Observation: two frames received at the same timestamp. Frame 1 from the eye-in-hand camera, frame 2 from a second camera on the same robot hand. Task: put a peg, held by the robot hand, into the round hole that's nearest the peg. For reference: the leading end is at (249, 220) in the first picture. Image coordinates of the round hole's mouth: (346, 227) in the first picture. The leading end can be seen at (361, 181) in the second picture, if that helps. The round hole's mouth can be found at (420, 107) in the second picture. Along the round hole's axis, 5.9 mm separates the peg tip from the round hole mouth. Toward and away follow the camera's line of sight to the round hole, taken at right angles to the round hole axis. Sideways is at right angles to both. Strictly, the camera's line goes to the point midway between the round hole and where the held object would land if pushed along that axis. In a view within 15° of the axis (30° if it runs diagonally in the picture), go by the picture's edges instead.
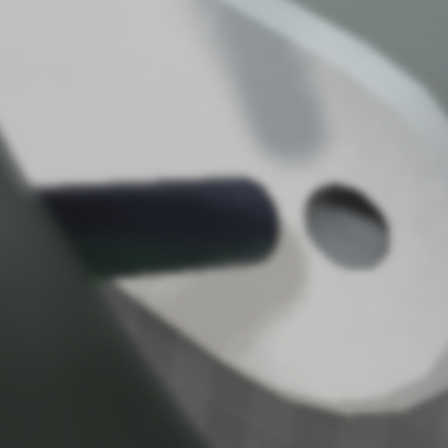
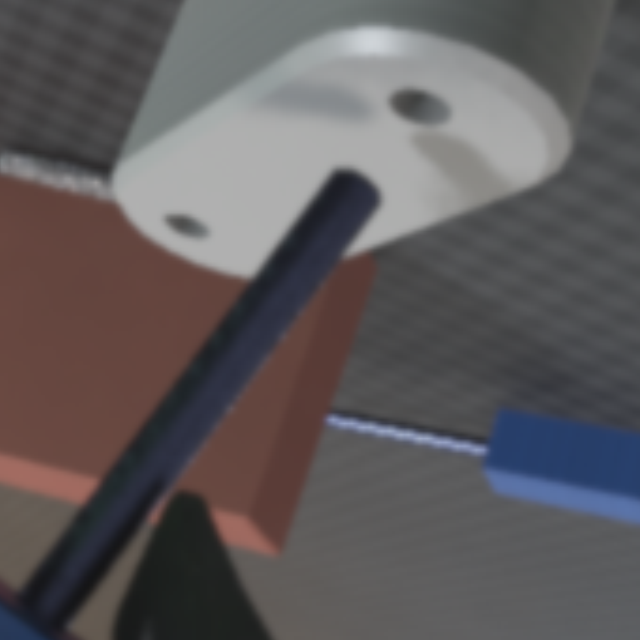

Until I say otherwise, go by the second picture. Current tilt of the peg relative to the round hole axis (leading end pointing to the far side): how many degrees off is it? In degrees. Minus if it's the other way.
-9
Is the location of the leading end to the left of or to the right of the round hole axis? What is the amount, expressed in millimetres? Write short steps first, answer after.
Leading end at (361, 181), round hole at (420, 107)
Gap along the axis ≈ 5.9 mm
Pushed straight in, it lands at (385, 113)
Its miss has a component of 31.2 px left
Scale that way ≈ 13.77 px/mm
Offset = 31.2 / 13.77 = 2.3 mm
Final answer: left, 2.3 mm
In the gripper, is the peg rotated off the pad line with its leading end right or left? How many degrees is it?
right, 23°
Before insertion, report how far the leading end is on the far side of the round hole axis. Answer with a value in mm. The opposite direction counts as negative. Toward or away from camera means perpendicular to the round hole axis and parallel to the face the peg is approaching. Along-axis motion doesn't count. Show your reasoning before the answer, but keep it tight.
The second picture: leading end at (361, 181), round hole at (420, 107)
The first picture: leading end at (249, 220), round hole at (346, 227)
Let g be the gap along the axis, d the offset away from the second picture's camera, and s the offset to the right in the second picture
s ≈ -2.3 mm
In the second picture it looks 6.3 mm out along the axis: 0.86 g + 0.51 d + 0.01 s = 6.3
In the first picture it looks -3.2 mm across the axis (down is positive): -0.71 d + 0.71 s = -3.2
Solving: g = 6.0 mm, d = 2.2 mm
Final answer: 2.2
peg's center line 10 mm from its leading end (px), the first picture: (121, 229)
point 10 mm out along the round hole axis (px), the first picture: (262, 304)
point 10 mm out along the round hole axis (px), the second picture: (380, 224)
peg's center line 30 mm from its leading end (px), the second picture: (118, 509)
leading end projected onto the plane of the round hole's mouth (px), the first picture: (299, 178)
